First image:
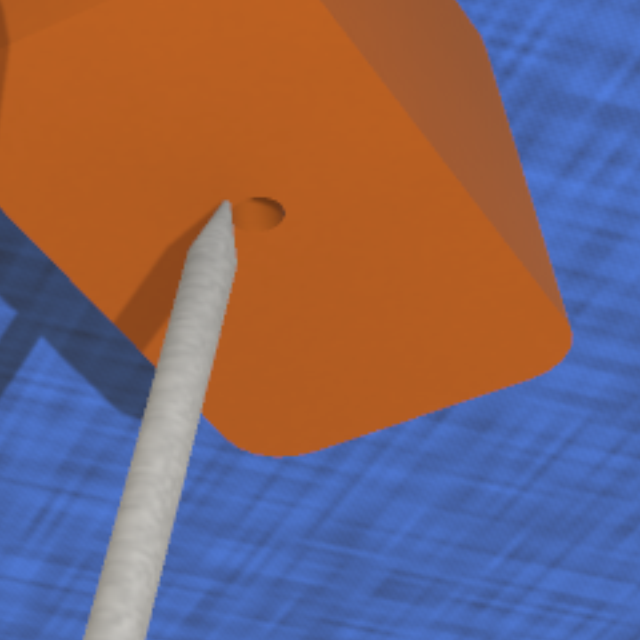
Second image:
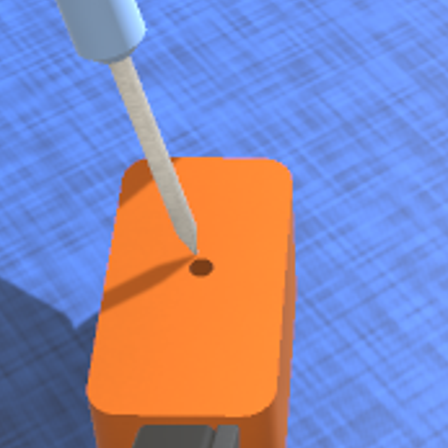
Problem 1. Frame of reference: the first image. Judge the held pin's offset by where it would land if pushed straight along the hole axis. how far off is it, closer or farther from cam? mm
closer, 1.7 mm

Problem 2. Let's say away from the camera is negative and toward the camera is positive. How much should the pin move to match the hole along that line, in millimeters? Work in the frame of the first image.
-1.7 mm

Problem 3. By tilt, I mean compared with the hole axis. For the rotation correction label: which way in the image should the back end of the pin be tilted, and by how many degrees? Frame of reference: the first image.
Right, 17°

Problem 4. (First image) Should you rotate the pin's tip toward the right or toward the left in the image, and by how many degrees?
Toward the left, 17°

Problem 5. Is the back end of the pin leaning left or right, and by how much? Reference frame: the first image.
Left, 17°

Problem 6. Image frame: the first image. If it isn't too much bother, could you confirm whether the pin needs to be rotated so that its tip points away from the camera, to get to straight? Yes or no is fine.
No

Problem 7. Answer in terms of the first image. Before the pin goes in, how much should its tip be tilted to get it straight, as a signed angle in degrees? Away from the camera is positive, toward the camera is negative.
-4°

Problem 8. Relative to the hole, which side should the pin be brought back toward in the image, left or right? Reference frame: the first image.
Right

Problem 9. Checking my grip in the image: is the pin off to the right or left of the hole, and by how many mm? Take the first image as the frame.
Left, 1.6 mm
